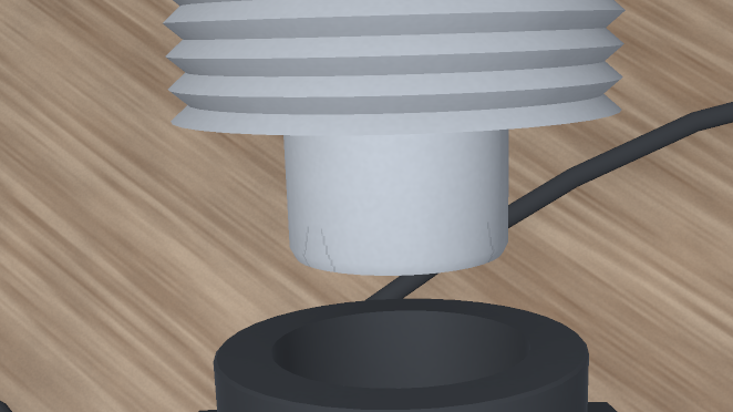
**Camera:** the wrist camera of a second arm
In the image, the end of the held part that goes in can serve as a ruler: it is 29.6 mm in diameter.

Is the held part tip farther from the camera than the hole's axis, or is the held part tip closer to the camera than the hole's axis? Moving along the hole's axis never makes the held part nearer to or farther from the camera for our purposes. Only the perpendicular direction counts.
Farther
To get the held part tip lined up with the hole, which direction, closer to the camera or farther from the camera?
Closer
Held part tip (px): (399, 251)
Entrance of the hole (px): (400, 344)
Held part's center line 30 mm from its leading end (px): (393, 21)
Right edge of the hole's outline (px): (529, 341)
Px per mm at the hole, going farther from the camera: 2.4
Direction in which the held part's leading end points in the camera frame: [0.03, 0.96, 0.28]
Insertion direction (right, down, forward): [0.03, 0.96, 0.28]
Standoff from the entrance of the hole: 8.5 mm
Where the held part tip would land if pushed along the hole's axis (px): (400, 311)
